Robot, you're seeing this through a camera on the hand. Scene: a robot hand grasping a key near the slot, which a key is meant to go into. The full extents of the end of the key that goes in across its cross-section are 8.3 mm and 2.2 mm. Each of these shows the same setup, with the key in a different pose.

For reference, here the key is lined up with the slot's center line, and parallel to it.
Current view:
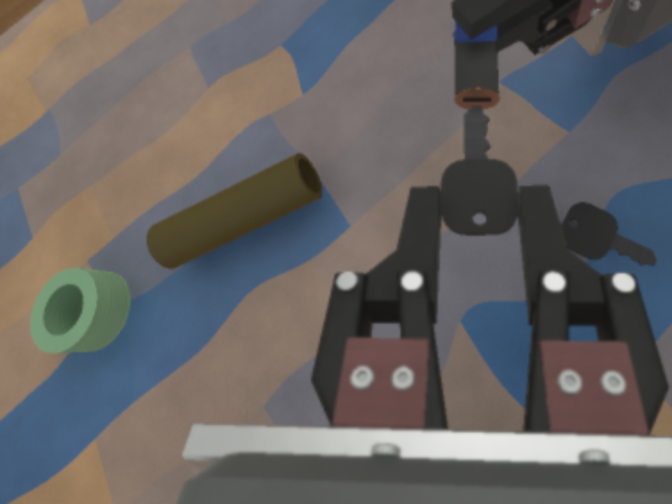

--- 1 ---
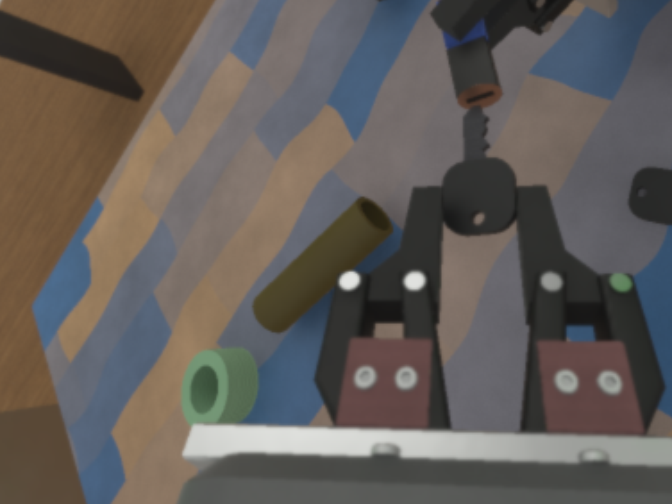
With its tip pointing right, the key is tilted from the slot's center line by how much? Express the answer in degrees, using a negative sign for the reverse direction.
11
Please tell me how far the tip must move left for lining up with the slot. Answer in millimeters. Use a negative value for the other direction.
-2

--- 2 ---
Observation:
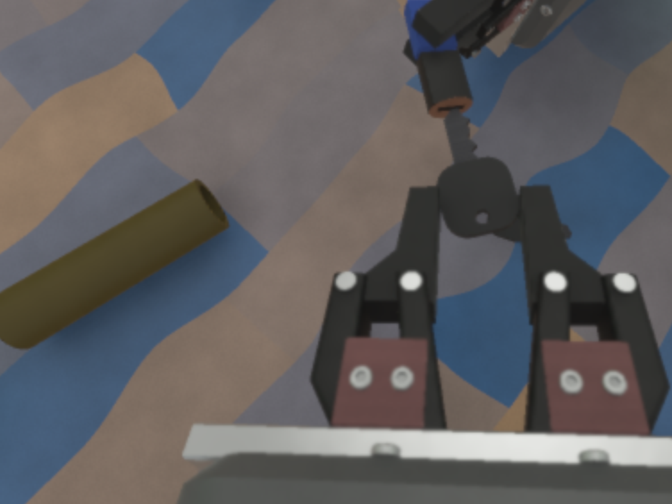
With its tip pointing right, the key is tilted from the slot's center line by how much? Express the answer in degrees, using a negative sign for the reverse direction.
0
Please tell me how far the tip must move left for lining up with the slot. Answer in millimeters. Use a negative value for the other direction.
1

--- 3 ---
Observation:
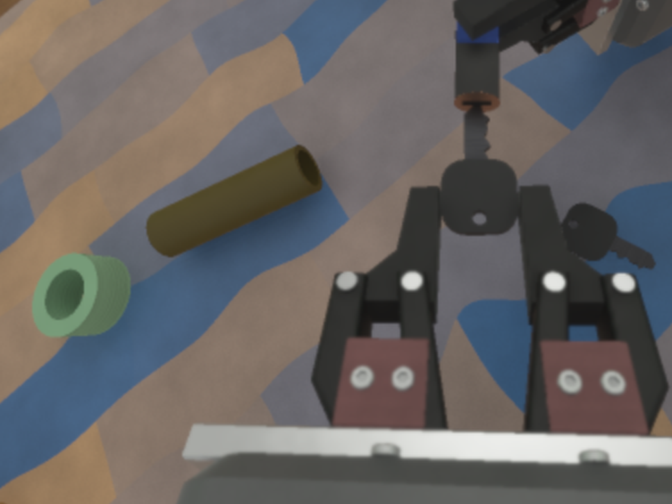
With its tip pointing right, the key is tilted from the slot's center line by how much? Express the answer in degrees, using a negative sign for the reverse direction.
-2
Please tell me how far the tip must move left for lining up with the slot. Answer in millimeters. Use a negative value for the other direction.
0

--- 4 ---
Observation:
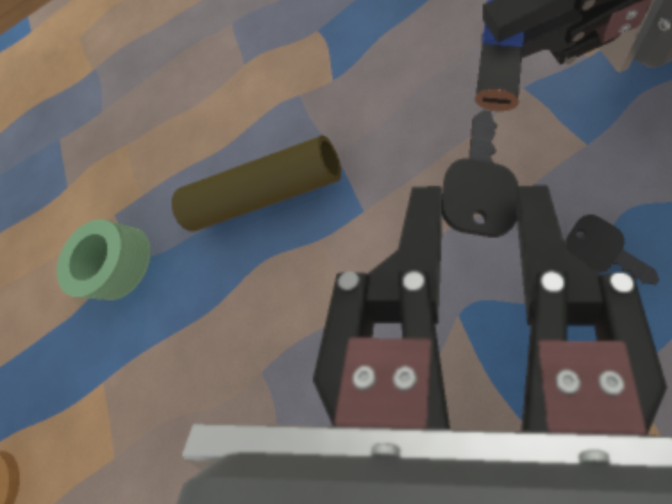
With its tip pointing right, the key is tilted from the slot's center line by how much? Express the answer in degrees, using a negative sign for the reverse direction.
-2
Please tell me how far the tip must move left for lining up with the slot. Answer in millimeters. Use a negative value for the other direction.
-3

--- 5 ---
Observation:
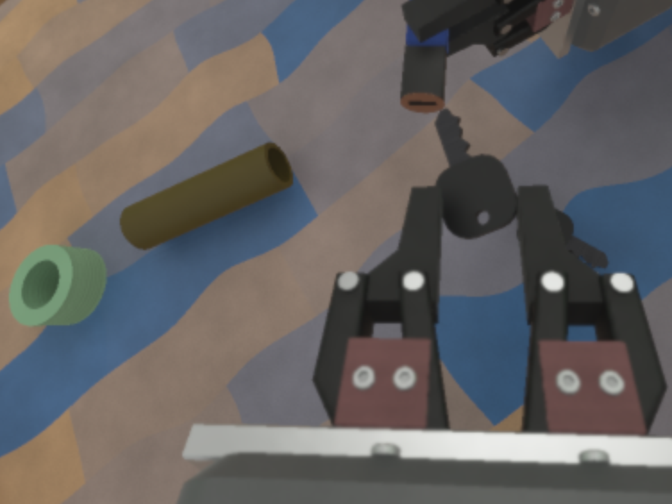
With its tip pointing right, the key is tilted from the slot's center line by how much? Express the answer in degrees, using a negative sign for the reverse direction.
-21
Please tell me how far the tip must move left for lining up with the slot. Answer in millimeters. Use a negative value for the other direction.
7

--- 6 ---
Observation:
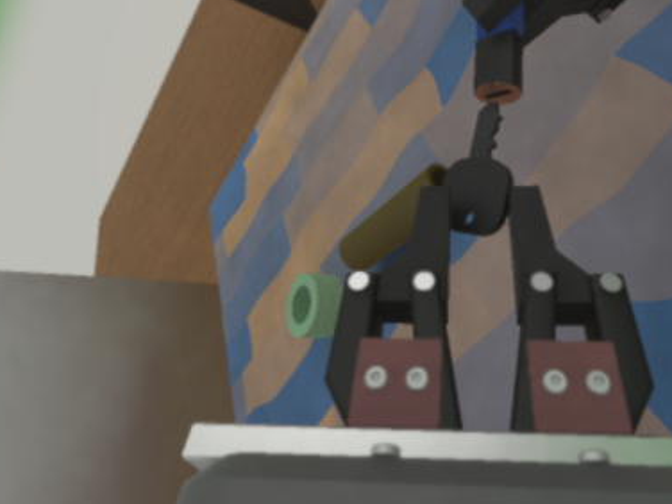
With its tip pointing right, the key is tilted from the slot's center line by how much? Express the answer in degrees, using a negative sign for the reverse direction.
10
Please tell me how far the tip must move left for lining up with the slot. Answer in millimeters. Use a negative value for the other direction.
-1

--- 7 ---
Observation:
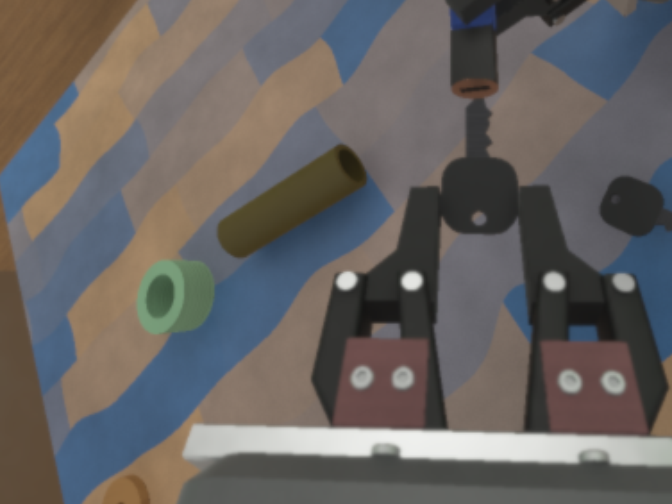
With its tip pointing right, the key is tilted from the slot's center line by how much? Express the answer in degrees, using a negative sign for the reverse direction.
2
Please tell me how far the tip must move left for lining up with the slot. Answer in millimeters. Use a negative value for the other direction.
1
